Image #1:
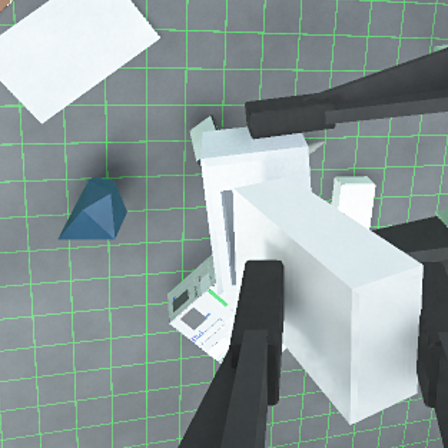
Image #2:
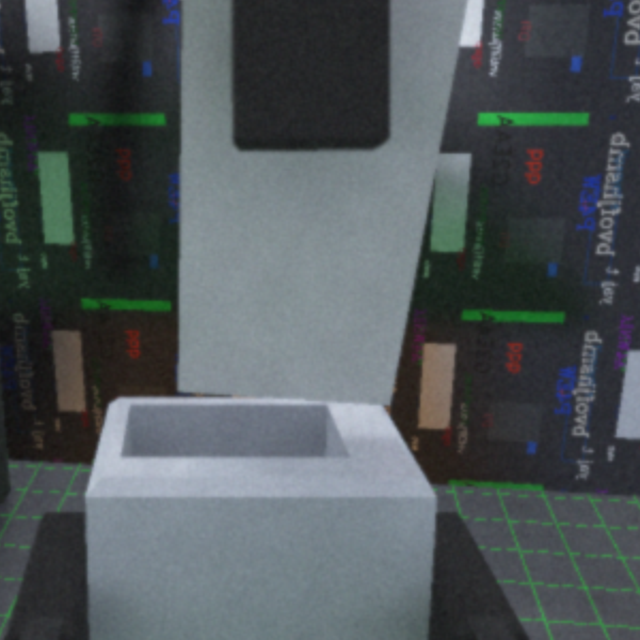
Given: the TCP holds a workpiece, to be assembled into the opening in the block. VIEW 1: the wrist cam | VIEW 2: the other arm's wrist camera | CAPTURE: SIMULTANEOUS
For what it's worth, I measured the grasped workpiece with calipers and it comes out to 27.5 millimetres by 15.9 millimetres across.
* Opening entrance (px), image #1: (258, 235)
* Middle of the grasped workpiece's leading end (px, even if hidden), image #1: (261, 229)
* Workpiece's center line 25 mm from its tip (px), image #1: (307, 272)
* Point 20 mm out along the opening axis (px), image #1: (264, 274)
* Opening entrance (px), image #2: (231, 429)
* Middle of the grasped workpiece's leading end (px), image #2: (281, 364)
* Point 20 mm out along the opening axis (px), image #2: (233, 292)
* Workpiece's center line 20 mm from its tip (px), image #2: (293, 242)
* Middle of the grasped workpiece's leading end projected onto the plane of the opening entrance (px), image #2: (280, 430)
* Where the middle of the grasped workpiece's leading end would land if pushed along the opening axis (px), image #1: (258, 213)

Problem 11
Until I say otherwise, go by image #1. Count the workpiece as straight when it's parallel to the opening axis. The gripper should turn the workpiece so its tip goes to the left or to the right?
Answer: So the tip goes to the right.

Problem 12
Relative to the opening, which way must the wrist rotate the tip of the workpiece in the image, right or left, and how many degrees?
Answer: Right, 21 degrees

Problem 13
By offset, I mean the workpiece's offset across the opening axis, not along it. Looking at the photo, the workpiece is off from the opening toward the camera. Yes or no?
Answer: Yes

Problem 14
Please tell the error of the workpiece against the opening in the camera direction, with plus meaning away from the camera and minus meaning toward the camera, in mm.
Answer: -6.9 mm

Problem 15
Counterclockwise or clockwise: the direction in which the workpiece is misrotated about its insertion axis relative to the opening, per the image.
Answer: clockwise

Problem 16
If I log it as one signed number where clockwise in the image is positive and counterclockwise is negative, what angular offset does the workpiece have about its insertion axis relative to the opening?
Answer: 4°
